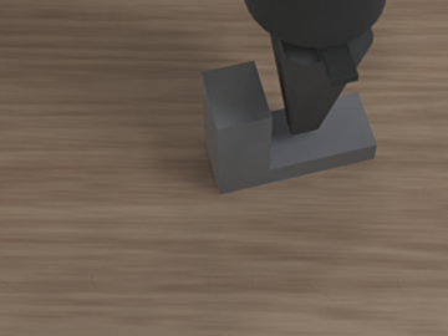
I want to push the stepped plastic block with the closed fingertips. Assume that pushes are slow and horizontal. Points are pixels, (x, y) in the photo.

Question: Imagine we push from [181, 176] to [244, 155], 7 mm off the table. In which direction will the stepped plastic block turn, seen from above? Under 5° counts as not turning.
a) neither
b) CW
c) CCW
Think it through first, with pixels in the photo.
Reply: In the photo, it goes mostly right.
The center of mass is at [262, 132]. Projected to the push's height, it's at [262, 149].
The push's line passes through the center of mass.
Pushing right, through the center of mass, slides it with almost no turn.
Answer: a
